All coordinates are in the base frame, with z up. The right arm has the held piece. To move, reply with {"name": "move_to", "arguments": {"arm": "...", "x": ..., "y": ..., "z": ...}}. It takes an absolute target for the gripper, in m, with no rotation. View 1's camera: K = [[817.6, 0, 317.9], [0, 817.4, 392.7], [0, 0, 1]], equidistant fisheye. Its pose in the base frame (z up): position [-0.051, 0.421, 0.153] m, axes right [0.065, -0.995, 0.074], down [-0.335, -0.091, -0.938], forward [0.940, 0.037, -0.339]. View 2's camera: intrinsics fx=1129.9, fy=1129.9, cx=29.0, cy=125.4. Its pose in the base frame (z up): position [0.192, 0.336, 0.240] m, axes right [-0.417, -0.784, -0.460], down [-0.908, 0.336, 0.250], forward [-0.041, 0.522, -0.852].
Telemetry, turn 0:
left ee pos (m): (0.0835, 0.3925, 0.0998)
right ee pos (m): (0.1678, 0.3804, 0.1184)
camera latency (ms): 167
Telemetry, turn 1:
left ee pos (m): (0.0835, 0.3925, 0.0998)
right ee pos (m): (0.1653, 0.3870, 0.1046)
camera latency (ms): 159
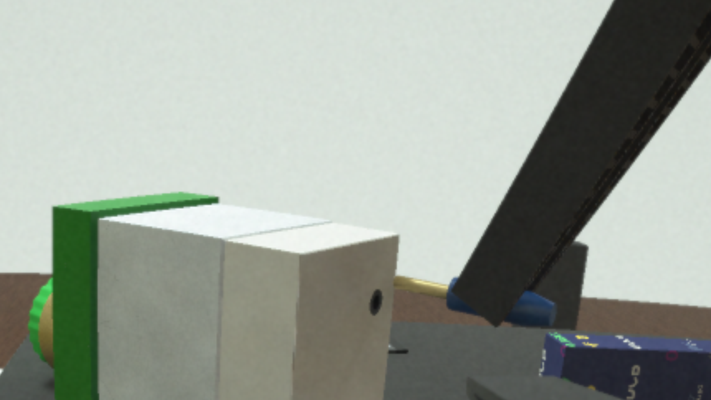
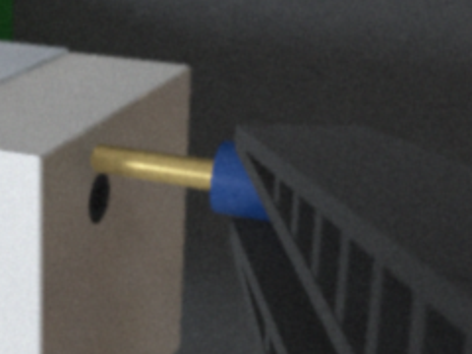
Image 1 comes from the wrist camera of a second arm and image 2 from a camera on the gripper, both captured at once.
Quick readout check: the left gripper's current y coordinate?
0.3925
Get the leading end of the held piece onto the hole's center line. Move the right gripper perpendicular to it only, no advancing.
{"name": "move_to", "arguments": {"arm": "right", "x": 0.1583, "y": 0.3907, "z": 0.0995}}
